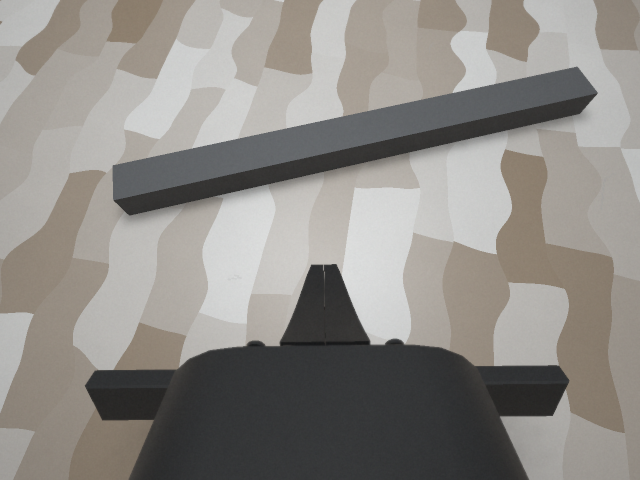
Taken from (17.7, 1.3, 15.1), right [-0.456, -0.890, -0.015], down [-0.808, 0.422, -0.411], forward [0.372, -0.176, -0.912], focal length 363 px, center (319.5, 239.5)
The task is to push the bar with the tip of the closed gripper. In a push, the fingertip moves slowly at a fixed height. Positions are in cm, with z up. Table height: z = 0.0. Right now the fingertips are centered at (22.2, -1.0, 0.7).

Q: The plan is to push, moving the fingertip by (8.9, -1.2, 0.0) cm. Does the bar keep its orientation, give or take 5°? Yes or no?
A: No
